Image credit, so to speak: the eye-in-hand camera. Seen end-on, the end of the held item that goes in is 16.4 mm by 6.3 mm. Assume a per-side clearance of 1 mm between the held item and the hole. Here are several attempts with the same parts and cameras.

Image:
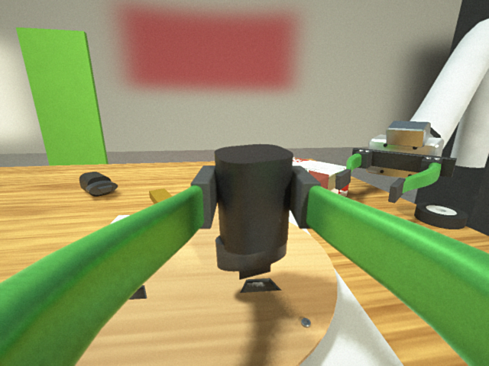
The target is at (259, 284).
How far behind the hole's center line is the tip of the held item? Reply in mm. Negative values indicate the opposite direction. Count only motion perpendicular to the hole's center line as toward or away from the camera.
-2.6

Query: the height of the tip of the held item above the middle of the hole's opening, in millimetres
10.0

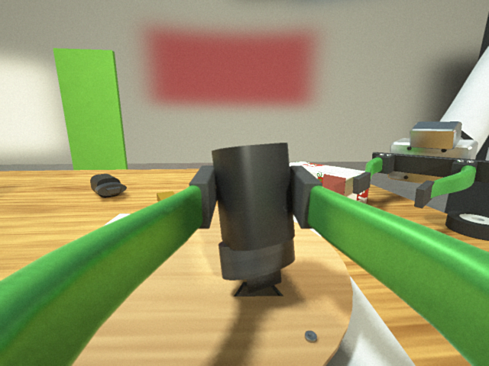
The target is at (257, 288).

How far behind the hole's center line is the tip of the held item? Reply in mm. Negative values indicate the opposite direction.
1.5

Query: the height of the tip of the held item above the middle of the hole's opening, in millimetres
0.9

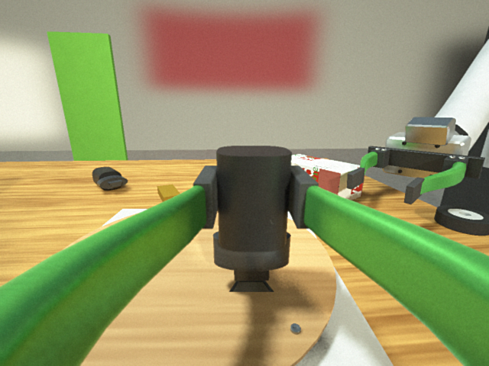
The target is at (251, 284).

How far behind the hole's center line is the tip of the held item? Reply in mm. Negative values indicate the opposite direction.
0.0

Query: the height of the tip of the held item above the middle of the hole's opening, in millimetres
4.9

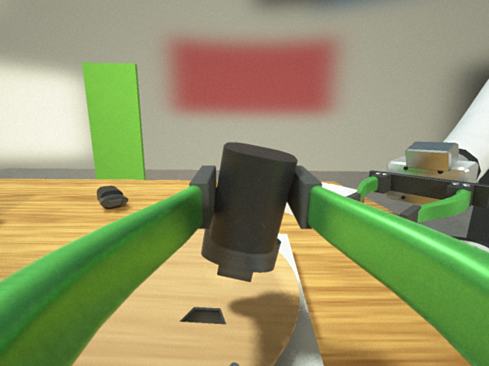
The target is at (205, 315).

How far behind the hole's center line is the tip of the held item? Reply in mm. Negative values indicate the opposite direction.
6.1

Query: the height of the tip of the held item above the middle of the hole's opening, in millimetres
16.1

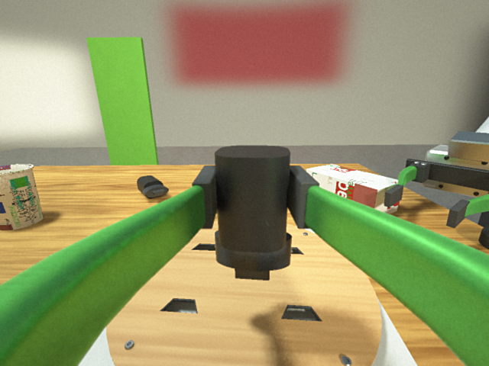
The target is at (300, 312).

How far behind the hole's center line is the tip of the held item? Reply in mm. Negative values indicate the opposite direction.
-8.5

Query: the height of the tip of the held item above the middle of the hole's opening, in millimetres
28.1

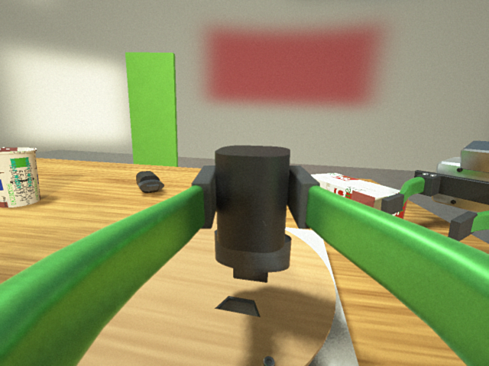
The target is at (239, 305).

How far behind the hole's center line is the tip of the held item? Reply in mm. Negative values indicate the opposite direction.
5.7

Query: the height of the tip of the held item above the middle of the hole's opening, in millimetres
11.8

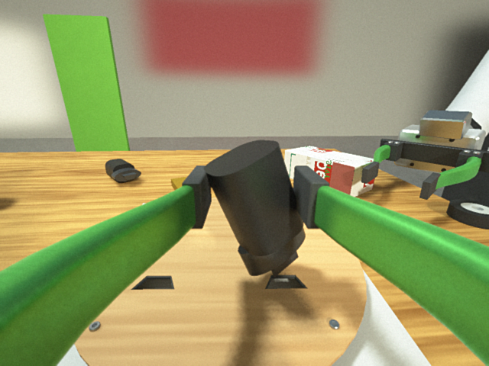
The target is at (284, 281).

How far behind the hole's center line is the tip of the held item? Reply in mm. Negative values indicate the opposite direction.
0.7

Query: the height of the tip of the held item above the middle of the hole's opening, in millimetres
10.0

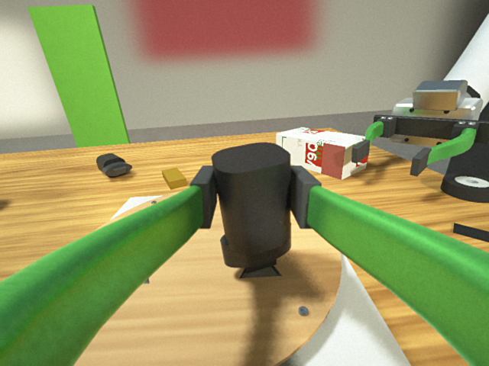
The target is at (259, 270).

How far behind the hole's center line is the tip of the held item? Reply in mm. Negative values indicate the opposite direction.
2.1

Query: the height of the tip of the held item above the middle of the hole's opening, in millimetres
1.4
